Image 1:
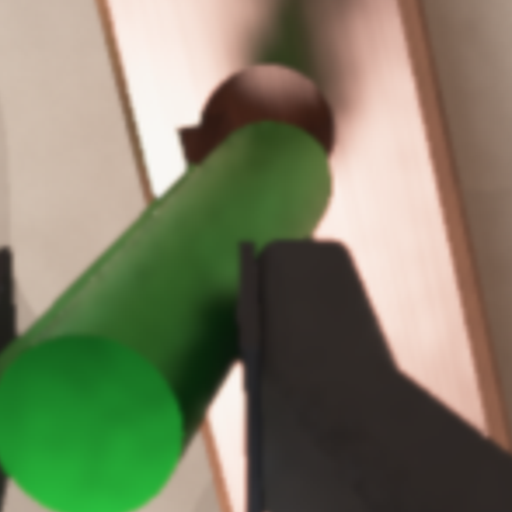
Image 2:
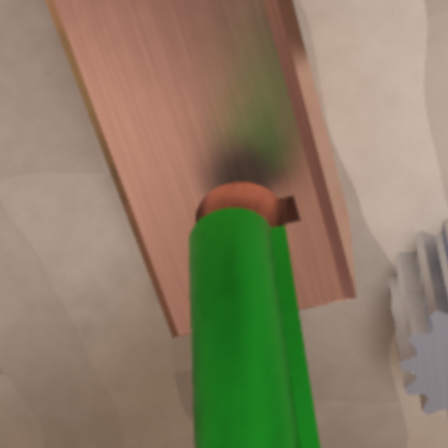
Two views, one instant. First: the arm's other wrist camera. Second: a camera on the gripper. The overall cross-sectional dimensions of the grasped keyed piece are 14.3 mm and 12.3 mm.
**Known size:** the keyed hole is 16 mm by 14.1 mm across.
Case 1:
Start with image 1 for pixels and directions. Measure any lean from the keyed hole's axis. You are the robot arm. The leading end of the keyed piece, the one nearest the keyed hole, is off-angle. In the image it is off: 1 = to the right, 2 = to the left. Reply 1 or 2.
1

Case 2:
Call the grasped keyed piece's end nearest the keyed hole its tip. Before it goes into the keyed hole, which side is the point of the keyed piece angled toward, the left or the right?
It's angled toward the right.

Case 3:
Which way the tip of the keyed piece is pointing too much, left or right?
It points too much to the right.

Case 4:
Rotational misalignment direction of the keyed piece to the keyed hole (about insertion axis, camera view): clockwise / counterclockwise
clockwise

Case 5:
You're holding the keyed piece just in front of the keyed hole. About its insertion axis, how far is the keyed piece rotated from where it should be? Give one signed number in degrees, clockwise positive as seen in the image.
+11.4°

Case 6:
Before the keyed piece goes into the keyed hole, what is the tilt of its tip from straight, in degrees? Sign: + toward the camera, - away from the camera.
-3.4°

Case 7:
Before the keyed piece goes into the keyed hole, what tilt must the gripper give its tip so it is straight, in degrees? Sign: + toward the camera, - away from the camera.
+3.4°

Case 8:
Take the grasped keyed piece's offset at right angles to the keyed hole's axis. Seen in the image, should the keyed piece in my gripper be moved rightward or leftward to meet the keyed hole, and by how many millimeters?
Leftward, 2 mm

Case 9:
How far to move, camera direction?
2 mm toward the camera.

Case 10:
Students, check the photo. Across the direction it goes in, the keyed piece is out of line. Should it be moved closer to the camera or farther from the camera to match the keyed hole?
Closer

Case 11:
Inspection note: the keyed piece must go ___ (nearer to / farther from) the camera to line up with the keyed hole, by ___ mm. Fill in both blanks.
Nearer to, 2 mm
